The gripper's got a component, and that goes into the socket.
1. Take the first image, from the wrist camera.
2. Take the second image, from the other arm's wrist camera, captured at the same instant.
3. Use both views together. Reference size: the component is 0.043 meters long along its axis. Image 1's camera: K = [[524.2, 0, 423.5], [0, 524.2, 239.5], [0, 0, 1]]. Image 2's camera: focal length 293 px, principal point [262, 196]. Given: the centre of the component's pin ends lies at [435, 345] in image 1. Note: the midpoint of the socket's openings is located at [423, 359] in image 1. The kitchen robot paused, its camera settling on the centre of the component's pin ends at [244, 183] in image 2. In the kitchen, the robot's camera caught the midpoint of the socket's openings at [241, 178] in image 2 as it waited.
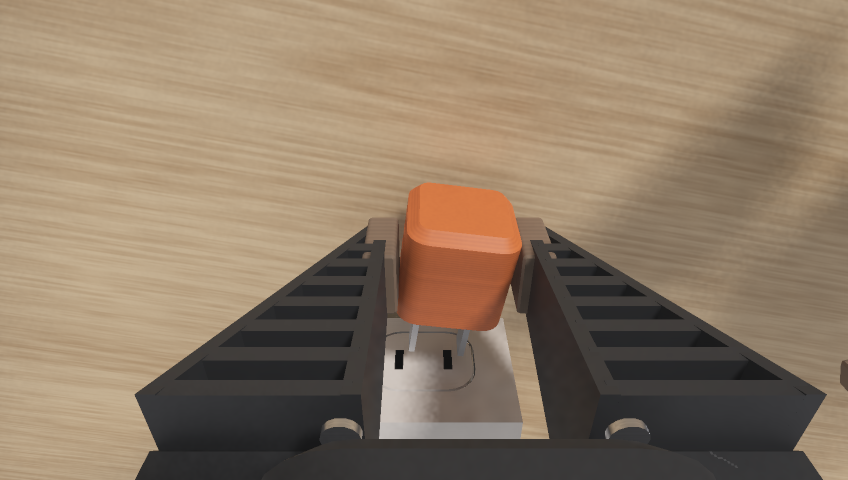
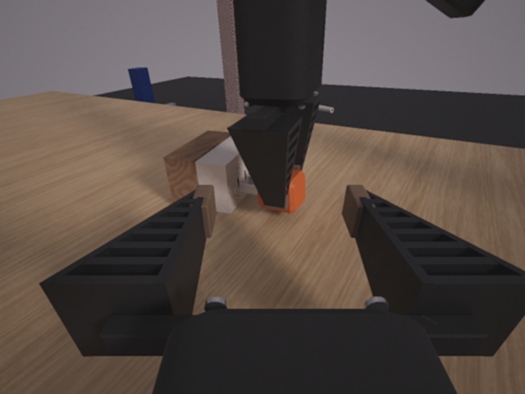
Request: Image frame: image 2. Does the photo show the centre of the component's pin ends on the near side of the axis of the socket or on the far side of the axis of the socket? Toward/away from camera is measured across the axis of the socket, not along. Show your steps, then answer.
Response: Image 2: leading end at [244, 183], socket at [241, 178]
Image 1: leading end at [435, 345], socket at [423, 359]
Let g be the gap along the axis, d the offset away from image 2's camera, and s the offset downward in image 2
s ≈ 3.4 mm
In image 2 it looks 2.0 mm out along the axis: 0.92 g + 0.38 d = 2.0
In image 1 it looks 3.2 mm across the axis (right is positive): -0.87 d + 0.49 s = 3.2
Solving: g = 2.9 mm, d = -1.8 mm
Answer: Near side
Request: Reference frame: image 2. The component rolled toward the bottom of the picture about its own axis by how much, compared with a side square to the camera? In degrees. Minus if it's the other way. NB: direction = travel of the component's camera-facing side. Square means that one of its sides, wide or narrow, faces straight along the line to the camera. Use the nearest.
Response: 30
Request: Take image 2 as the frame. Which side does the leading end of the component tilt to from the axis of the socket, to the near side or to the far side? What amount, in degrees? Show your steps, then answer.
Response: If it were straight, the component would be seen about 68° from end-on
It's seen about 60° from end-on
Its back end leans 68 - 60 = 8° to the near side, so its leading end points to the far side
Answer: 8° to the far side
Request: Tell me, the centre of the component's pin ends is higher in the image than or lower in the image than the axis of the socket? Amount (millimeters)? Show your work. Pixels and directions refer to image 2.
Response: Leading end at [244, 183], socket at [241, 178]
Gap along the axis ≈ 2.9 mm
Pushed straight in, it lands at [240, 182]
Its miss has a component of 4.7 px toward the bottom of the picture
Scale that way ≈ 1.38 px/mm
Offset = 4.7 / 1.38 = 3.4 mm
Answer: 3.4 mm lower
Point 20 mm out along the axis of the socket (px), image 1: [423, 300]
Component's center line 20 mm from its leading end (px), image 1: [447, 288]
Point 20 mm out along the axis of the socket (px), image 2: [267, 181]
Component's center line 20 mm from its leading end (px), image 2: [268, 187]
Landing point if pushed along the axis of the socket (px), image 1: [435, 353]
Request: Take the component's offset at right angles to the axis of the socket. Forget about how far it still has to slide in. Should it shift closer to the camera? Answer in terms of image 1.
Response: Yes
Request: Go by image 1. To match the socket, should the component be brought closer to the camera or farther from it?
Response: Closer
